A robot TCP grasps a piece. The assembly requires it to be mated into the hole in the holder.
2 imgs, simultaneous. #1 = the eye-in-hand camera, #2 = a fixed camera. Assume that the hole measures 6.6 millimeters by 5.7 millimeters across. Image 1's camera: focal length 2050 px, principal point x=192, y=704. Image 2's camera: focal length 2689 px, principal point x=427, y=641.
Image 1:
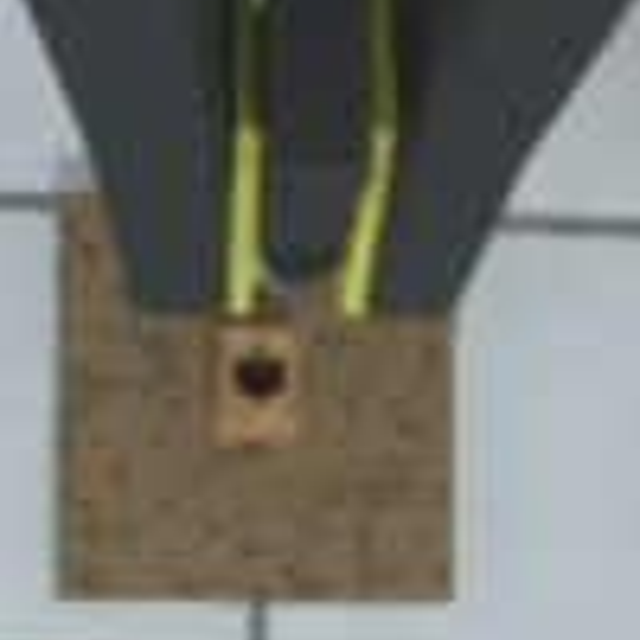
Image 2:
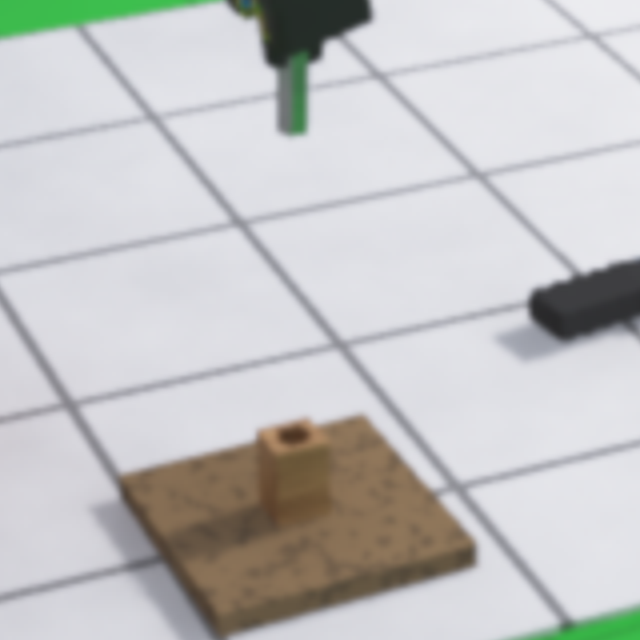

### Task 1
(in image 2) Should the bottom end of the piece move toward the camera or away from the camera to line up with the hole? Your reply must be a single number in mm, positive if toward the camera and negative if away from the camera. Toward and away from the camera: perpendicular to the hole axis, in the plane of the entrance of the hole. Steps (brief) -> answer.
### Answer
Leading end at x=292, y=130, hole at x=292, y=435
Gap along the axis ≈ 55.8 mm
Pushed straight in, it lands at x=301, y=432
Its miss has a component of 2.0 px away from the camera
Scale that way ≈ 3.16 px/mm
Offset = 2.0 / 3.16 = 0.6 mm
Final answer: 0.6
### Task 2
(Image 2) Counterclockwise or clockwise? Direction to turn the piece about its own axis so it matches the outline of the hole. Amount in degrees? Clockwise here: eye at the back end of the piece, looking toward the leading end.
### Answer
Hard to tell from this view: probably between 25° clockwise and 5° counterclockwise. A closer look or another angle would help.
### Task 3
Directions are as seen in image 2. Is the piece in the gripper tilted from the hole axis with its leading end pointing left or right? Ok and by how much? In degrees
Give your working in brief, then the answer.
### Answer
Leading end at x=292, y=130
10 mm back along its center line: x=293, y=70
If it were straight, that would be at x=290, y=70
The difference has a component of 2.3 px right
At about 6.48 px/mm, that's 2.3 / 6.48 = 0.4 mm
Its back end leans asin(0.4 / 10) = 2° that way, so its leading end points left
Final answer: 2° left
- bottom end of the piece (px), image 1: x=282, y=259
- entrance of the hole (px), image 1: x=260, y=372
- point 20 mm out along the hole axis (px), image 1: x=266, y=332
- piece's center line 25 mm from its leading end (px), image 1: x=297, y=183
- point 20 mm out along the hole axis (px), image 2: x=289, y=331
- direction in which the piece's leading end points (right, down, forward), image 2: [-0.04, 0.81, 0.58]
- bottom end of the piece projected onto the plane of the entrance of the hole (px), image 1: x=260, y=387
